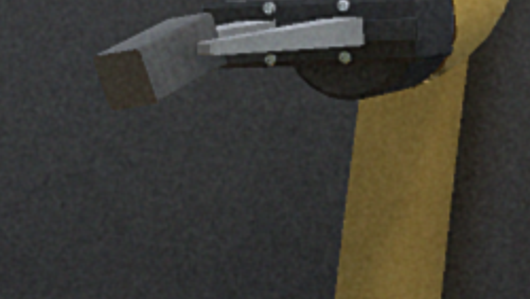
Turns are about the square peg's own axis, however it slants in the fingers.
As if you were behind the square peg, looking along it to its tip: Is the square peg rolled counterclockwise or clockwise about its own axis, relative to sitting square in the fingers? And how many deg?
8° clockwise
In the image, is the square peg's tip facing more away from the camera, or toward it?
Toward
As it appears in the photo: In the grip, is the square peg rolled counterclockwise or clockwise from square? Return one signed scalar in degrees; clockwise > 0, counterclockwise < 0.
-8
